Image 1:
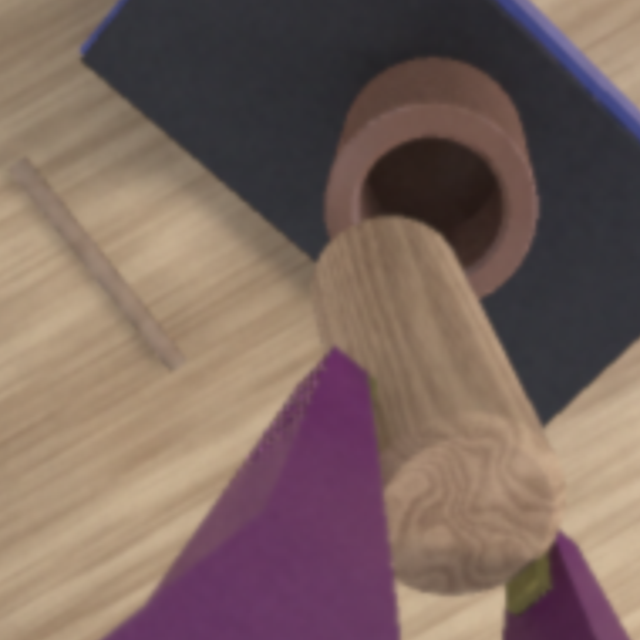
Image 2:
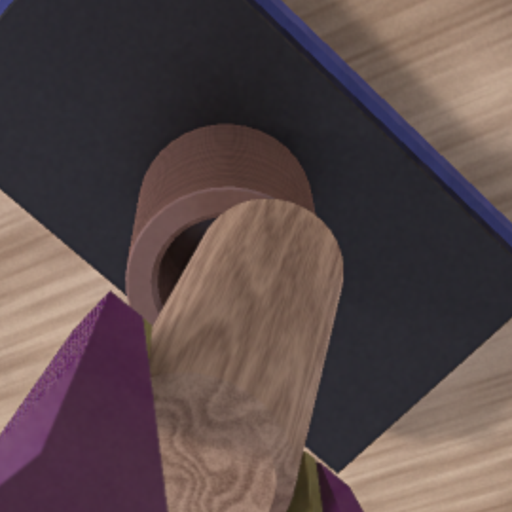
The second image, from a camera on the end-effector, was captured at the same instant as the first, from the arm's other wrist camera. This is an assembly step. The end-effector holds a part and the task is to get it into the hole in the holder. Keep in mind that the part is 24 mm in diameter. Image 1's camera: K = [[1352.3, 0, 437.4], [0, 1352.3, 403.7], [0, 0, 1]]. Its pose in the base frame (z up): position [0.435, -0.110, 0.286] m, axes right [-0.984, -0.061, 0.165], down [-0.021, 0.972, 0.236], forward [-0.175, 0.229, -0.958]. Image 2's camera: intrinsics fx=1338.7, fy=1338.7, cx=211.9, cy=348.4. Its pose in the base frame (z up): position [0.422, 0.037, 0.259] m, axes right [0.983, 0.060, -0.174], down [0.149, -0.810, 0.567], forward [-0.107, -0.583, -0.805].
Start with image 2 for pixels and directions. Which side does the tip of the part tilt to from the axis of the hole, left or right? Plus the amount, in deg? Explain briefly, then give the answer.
Tip at (271, 266)
50 mm back along its center line: (221, 392)
If it were straight, that would be at (284, 404)
The difference has a component of 62.7 px left
At about 7.74 px/mm, that's 62.7 / 7.74 = 8.1 mm
Its rear end leans asin(8.1 / 50) = 9° that way, so its tip points right
So: 9° right
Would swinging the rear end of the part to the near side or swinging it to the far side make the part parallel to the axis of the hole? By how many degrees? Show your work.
Tip at (271, 266)
50 mm back along its center line: (221, 392)
If it were straight, that would be at (284, 404)
The difference has a component of 12.8 px to the near side
At about 6.92 px/mm, that's 12.8 / 6.92 = 1.8 mm
Its rear end leans asin(1.8 / 50) = 2° that way, so its tip points to the far side
So: 2° to the far side
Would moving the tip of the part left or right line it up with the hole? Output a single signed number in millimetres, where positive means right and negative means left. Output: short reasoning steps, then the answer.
Tip at (271, 266), hole at (226, 284)
Gap along the axis ≈ 12.9 mm
Pushed straight in, it lands at (268, 239)
Its miss has a component of 44.5 px right
Scale that way ≈ 5.77 px/mm
Offset = 44.5 / 5.77 = 7.7 mm
So: -7.7
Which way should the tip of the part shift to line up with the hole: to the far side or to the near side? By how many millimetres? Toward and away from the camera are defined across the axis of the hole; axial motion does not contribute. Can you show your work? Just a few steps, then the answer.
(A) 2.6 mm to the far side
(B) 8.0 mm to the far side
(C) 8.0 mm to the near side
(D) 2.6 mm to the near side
Image 2: tip at (271, 266), hole at (226, 284)
Image 1: tip at (385, 284), hole at (430, 210)
Let g be the gap along the axis, d the offset away from image 2's camera, and s the offset to the right in image 2
s ≈ 7.7 mm
In image 2 it looks -2.9 mm out along the axis: 0.37 g + 0.93 d - 0.04 s = -2.9
In image 1 it looks 12.0 mm out along the axis: 0.28 g - 0.96 d + 0.09 s = 12.0
Solving: g = 13.0 mm, d = -8.0 mm
So: B
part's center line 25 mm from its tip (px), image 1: (407, 346)
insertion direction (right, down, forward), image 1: [0.00, -0.41, 0.91]
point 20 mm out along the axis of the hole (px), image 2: (227, 330)
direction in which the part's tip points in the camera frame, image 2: [0.17, -0.38, 0.91]
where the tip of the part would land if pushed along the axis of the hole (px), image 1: (388, 259)
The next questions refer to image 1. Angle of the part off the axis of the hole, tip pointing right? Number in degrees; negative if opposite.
-10
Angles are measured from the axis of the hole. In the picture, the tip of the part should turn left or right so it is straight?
right
